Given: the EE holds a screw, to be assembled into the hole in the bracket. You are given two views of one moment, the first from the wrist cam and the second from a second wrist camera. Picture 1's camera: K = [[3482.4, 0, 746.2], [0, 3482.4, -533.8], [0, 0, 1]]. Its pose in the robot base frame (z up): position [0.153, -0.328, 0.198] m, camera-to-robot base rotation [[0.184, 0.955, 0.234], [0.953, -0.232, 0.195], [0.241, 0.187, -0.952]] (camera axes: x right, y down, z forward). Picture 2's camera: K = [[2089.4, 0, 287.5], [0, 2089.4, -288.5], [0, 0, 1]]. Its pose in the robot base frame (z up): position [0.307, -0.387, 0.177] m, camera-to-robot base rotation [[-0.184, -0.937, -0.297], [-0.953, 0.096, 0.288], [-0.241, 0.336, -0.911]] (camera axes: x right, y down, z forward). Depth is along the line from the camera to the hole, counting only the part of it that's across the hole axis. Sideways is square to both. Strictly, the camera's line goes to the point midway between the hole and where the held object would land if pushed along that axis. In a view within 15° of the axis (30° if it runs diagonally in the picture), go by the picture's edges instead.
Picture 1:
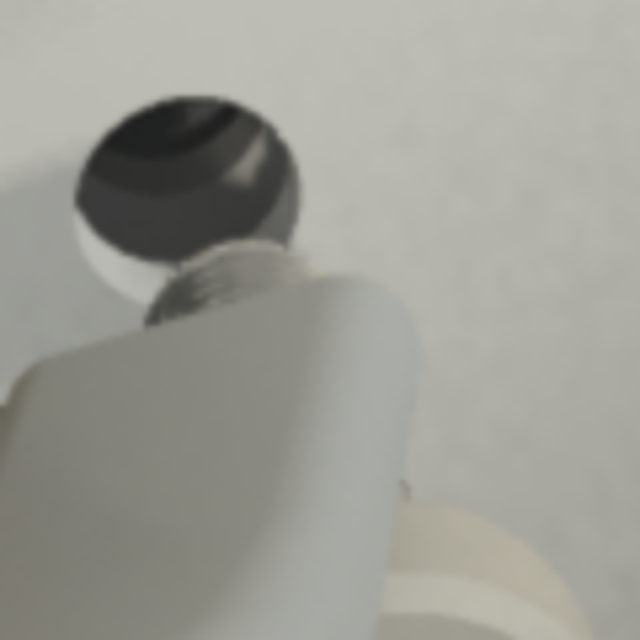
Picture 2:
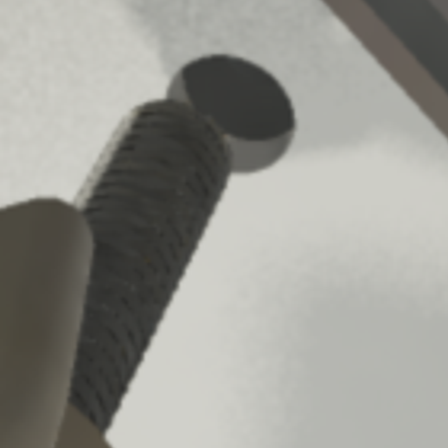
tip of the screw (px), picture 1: (242, 334)

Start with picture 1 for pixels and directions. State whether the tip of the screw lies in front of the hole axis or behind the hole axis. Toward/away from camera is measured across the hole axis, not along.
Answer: behind
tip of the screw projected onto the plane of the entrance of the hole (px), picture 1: (221, 248)
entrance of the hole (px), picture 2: (229, 115)
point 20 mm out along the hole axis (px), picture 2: (158, 251)

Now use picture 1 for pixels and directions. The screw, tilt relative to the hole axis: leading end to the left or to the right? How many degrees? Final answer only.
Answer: 0.8 degrees left
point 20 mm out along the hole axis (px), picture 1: (227, 374)
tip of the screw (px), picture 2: (175, 150)
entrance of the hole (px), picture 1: (188, 202)
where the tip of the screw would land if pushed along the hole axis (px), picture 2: (210, 84)
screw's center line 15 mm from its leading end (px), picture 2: (113, 264)
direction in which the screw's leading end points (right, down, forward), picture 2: [0.25, -0.37, 0.90]

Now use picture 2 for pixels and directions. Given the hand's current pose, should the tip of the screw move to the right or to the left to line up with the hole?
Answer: right
